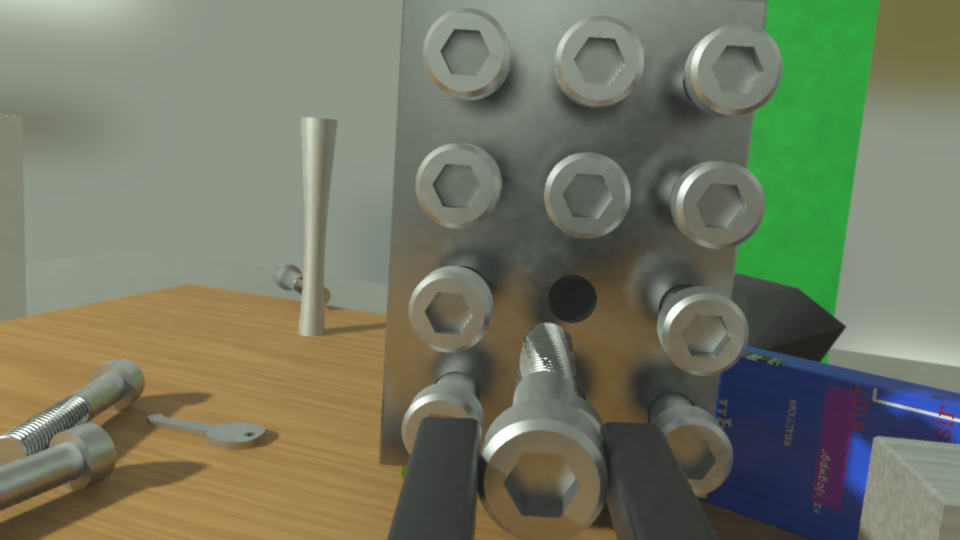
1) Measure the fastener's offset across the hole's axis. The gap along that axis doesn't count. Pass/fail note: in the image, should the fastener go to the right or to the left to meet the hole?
To the right
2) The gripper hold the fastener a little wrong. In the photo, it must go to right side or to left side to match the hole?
Right side
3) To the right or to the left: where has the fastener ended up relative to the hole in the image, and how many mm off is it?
To the left, 6 mm
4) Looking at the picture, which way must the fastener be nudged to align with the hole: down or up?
Up
